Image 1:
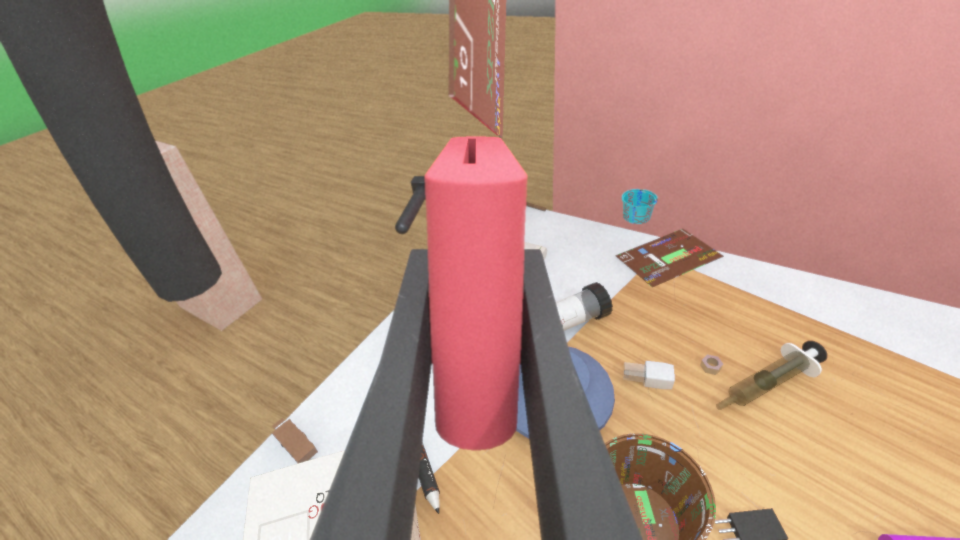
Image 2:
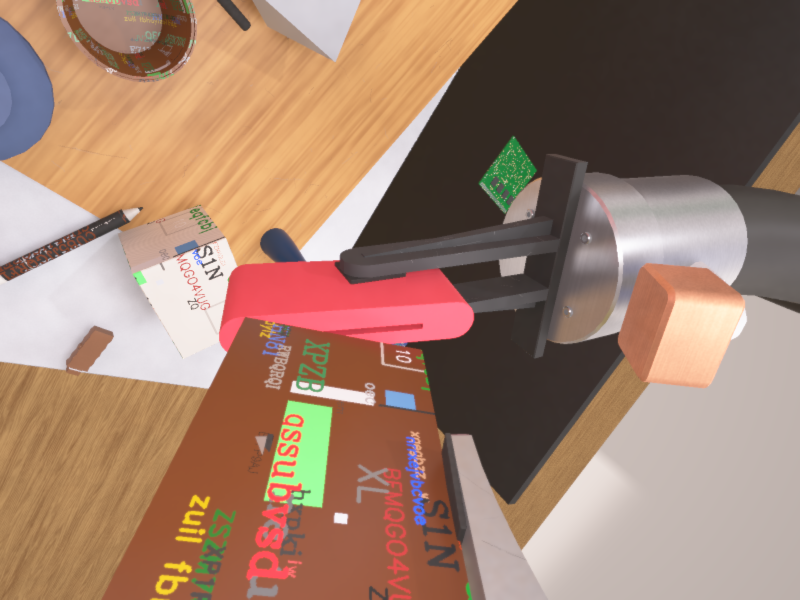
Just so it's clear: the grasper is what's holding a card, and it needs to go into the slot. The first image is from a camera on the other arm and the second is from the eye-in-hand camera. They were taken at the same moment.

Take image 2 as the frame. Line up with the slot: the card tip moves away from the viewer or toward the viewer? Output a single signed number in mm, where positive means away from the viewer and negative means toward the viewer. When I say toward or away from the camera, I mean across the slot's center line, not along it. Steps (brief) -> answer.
Image 2: leading end at (336, 334), slot at (339, 332)
Image 1: leading end at (482, 122), slot at (471, 147)
Let g be the gap along the axis, d the offset away from image 2's camera, and s the offset to the right in image 2
s ≈ -1.1 mm
In image 2 it looks 0.3 mm out along the axis: 0.53 g + 0.85 d + 0.01 s = 0.3
In image 1 it looks 5.2 mm out along the axis: 1.0 g - 0.02 d - 0.09 s = 5.2
Solving: g = 5.0 mm, d = -2.8 mm
Final answer: 2.8

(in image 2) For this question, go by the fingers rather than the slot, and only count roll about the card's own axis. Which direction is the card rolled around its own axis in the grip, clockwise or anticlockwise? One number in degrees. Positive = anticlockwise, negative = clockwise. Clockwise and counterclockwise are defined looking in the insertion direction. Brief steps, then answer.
Across its leading end, its midline runs from (249, 318) to (417, 349)
Square in the fingers, that would run from (249, 333) to (419, 335)
So it's rolled about 12° clockwise
Final answer: -12

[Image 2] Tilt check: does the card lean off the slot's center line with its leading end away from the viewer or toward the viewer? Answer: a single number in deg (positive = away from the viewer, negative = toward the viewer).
3

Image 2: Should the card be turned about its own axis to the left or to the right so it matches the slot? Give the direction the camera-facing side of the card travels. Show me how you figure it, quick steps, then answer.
Across its leading end, its midline runs from (249, 318) to (417, 349)
Matched to the slot, that would run from (249, 333) to (419, 335)
So it's rolled about 12° to the right
Final answer: Left

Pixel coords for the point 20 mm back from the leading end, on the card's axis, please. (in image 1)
(484, 22)

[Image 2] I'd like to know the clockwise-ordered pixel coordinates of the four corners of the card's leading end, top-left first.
(250, 317), (417, 348), (416, 351), (249, 320)

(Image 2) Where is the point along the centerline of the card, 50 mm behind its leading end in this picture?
(321, 458)

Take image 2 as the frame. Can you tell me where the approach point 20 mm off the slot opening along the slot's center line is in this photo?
(348, 369)

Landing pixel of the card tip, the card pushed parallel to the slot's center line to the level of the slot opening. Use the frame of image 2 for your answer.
(334, 326)

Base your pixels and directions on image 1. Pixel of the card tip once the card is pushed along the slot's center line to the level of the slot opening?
(482, 147)

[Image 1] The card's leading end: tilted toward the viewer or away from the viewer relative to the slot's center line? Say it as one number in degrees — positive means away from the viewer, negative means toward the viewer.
-11

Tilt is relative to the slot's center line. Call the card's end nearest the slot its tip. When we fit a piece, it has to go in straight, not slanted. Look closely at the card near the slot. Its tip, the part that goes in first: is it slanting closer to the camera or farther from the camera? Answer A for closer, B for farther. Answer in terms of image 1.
A
